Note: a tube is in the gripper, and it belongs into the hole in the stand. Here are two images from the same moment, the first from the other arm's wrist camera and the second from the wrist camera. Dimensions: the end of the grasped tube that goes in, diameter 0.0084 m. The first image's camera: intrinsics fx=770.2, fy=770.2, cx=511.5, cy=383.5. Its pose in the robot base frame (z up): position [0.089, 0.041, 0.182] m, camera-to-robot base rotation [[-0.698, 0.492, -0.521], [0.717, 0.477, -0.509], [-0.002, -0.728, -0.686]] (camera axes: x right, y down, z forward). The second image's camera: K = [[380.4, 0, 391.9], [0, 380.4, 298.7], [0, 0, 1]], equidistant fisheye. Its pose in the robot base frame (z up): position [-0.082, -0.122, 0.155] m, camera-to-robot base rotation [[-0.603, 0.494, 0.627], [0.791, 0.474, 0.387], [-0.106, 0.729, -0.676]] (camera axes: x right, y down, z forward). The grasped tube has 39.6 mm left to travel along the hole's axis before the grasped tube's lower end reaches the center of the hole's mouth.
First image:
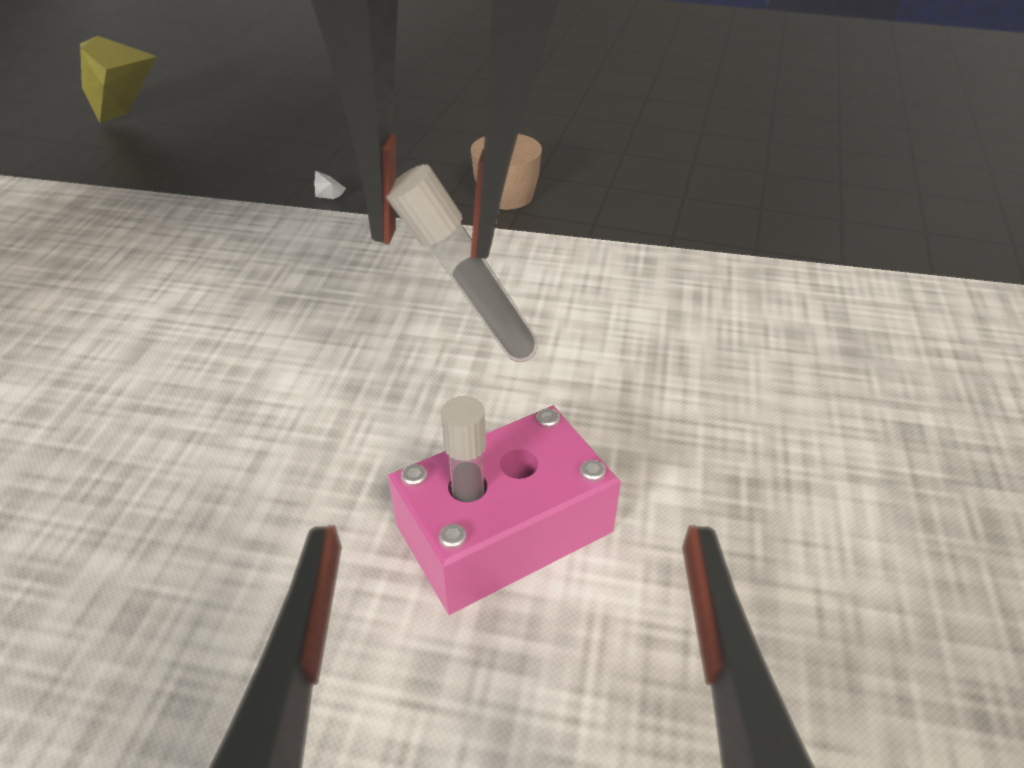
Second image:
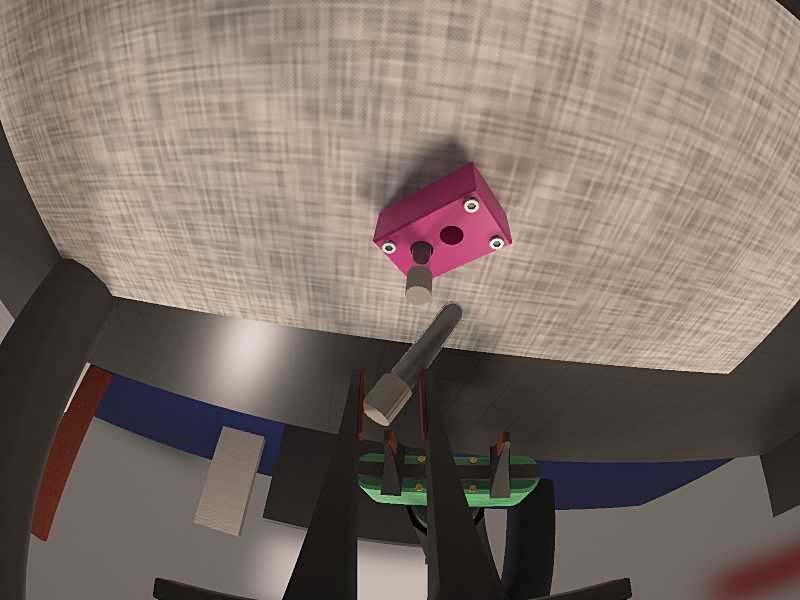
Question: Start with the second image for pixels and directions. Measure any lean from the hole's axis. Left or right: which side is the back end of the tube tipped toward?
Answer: Left
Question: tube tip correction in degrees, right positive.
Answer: -29
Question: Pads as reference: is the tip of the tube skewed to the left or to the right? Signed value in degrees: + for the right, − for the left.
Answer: +35
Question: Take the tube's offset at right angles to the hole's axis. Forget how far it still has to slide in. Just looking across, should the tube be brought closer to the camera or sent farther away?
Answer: closer
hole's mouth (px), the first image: (518, 463)
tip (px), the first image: (528, 356)
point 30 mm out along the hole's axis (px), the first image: (519, 382)
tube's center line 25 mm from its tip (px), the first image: (473, 277)
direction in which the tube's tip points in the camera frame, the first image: [0.48, 0.66, 0.58]
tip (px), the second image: (458, 305)
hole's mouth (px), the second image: (451, 235)
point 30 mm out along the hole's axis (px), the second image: (452, 284)
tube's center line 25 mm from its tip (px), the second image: (421, 354)
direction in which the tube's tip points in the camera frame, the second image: [0.57, -0.62, 0.54]
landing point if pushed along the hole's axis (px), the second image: (456, 237)
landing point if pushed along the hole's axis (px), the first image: (526, 467)
